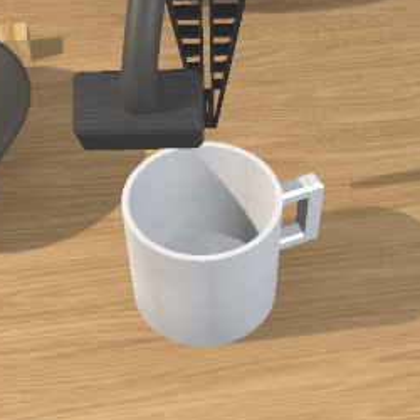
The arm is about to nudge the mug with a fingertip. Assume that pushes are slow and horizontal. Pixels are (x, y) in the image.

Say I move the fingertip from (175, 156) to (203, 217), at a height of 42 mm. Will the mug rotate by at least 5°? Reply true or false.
false
